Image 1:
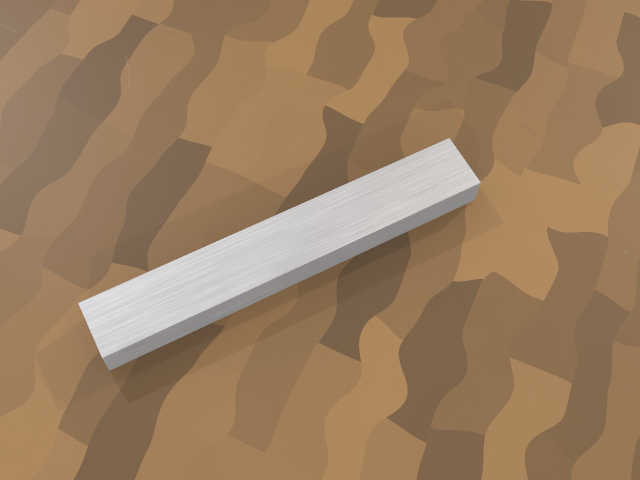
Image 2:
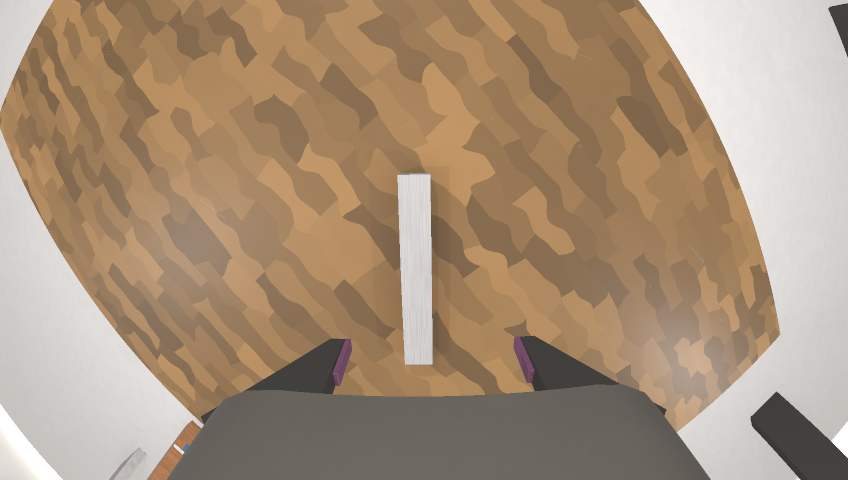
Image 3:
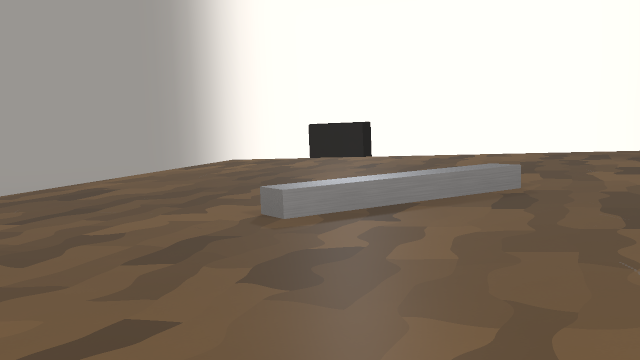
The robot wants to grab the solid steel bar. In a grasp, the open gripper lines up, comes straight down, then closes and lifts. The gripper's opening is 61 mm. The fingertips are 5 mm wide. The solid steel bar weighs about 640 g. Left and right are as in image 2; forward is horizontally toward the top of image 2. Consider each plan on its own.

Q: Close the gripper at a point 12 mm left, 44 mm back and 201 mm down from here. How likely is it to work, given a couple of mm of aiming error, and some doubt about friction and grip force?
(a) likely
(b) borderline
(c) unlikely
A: a

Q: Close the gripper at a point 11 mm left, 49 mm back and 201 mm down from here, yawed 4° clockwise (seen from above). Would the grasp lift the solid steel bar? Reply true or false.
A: true

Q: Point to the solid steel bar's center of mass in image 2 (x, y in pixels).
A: (416, 275)
